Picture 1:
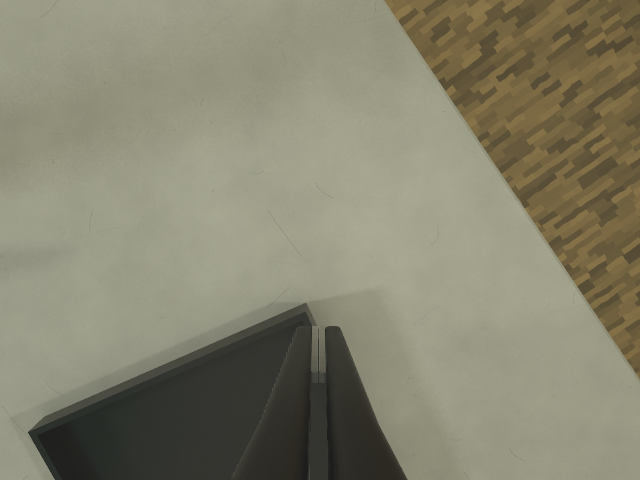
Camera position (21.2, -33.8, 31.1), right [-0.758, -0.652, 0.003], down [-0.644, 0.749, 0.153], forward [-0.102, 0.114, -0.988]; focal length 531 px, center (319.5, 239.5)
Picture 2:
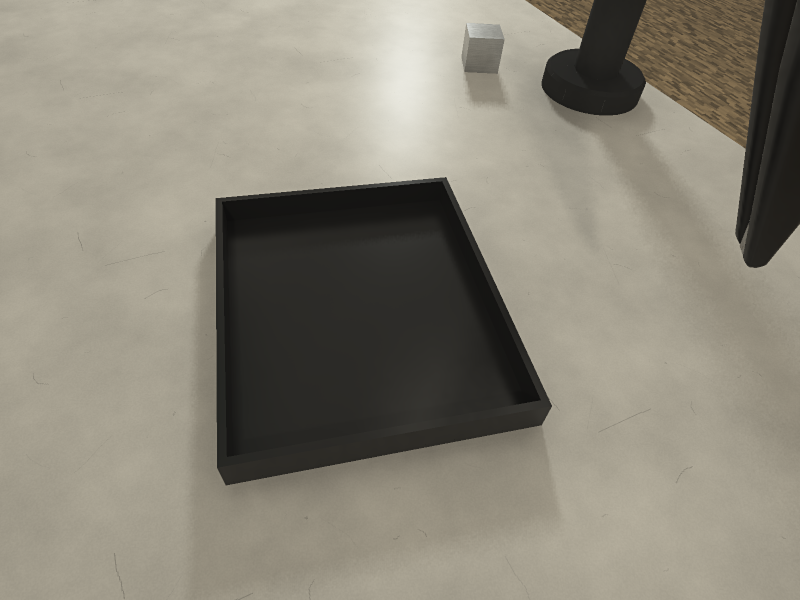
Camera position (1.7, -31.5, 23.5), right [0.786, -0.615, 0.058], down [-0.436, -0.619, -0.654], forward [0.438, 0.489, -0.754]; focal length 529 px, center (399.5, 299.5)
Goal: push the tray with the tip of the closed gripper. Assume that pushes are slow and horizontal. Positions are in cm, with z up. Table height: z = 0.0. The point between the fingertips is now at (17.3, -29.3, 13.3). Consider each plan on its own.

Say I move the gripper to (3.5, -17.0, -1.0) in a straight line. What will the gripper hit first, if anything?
The tray

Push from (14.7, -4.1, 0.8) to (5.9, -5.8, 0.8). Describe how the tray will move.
It slides, and turns counterclockwise by about 15° (seen from above).

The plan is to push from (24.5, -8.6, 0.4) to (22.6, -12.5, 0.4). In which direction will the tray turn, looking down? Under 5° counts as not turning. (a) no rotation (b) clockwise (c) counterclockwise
b

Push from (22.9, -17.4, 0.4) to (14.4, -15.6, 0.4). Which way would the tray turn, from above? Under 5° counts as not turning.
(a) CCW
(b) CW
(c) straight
c

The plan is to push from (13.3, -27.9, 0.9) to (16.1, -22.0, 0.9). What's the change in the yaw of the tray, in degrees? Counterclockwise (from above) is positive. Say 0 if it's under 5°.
14

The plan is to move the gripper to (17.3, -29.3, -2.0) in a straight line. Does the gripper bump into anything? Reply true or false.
true

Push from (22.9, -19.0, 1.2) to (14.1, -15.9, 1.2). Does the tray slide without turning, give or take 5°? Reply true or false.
true

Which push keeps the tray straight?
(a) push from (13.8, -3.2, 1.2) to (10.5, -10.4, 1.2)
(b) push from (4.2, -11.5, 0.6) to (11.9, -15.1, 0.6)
(b)

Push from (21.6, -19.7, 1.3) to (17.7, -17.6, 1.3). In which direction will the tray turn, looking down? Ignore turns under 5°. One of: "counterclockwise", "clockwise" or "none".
none

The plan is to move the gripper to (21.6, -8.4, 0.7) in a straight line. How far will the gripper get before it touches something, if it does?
About 22.5 cm

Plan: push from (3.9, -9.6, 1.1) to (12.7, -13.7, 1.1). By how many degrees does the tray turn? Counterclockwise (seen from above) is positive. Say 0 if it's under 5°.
-13

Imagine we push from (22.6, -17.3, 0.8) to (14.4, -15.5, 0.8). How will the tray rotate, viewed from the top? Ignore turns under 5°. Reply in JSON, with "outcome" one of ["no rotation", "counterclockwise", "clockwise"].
{"outcome": "no rotation"}

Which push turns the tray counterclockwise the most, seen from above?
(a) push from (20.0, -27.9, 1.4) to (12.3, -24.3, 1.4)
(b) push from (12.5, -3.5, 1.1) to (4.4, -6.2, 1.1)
(b)

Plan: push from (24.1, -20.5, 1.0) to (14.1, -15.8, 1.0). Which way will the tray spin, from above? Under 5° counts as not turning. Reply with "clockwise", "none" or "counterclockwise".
none

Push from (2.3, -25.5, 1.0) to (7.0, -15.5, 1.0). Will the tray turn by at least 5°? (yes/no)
yes

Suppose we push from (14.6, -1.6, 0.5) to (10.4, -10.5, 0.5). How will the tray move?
It slides, and turns counterclockwise by about 15° (seen from above).

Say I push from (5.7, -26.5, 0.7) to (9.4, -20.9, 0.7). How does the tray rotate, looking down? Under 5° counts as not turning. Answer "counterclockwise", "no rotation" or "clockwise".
no rotation
